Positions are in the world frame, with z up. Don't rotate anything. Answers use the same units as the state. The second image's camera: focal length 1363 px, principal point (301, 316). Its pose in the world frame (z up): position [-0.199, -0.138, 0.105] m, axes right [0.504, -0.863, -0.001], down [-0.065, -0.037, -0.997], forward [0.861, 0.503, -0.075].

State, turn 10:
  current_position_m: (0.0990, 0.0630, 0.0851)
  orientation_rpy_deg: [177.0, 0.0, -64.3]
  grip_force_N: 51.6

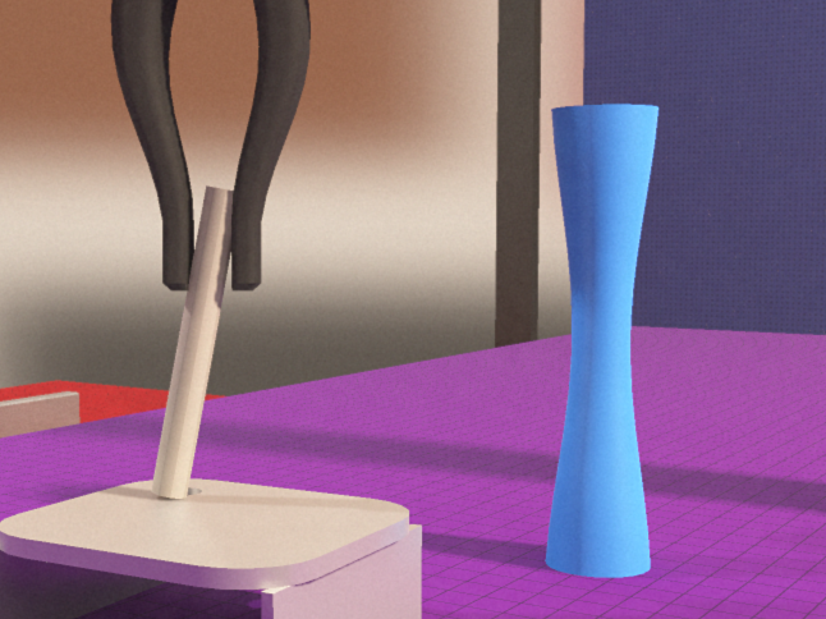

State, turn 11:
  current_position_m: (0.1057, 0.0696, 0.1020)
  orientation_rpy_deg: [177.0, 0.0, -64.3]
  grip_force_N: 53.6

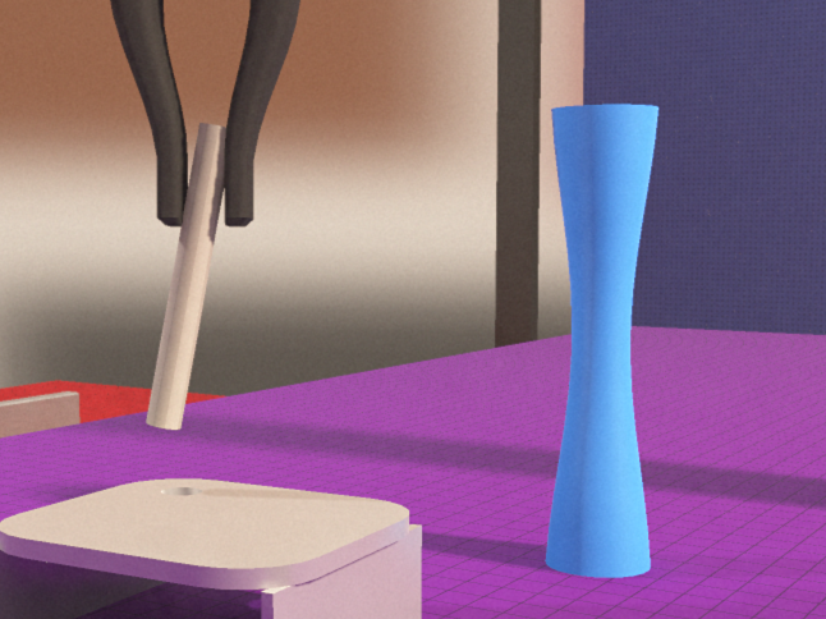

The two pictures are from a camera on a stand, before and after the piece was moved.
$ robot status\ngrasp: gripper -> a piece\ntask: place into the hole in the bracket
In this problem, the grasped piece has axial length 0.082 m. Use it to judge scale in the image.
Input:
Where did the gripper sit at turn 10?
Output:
(0.0990, 0.0630, 0.0851)
